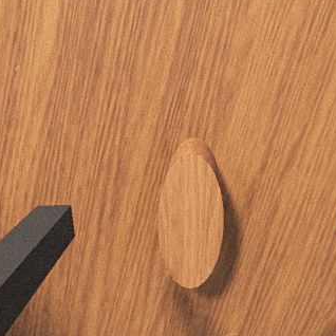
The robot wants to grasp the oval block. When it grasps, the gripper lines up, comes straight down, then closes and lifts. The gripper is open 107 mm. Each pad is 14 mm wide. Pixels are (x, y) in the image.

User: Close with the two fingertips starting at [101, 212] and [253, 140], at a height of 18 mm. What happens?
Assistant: It's held firmly, and lifts cleanly.
